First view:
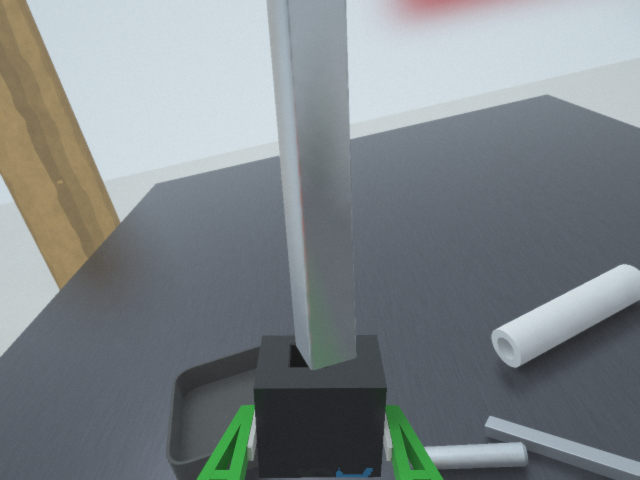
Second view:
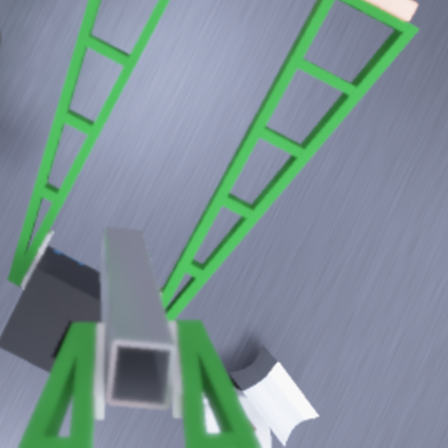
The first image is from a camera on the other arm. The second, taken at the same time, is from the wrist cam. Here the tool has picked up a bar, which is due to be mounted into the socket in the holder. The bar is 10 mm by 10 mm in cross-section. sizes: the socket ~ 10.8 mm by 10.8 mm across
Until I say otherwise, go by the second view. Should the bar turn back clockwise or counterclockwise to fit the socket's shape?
clockwise
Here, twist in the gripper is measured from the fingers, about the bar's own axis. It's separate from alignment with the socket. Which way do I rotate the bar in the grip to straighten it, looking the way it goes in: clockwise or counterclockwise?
counterclockwise
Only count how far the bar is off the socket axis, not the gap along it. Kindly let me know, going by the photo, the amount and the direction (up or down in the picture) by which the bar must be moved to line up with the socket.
Down, 33.3 mm
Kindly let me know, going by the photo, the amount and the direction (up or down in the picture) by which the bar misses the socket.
Up, 33.3 mm
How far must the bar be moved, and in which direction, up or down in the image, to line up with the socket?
33.3 mm down
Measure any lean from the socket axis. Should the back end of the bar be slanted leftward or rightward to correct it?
It should be slanted leftward.
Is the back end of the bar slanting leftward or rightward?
It slants rightward.
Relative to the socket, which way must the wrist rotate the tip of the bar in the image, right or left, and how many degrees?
Right, 3 degrees
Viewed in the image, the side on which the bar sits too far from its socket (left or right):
Right
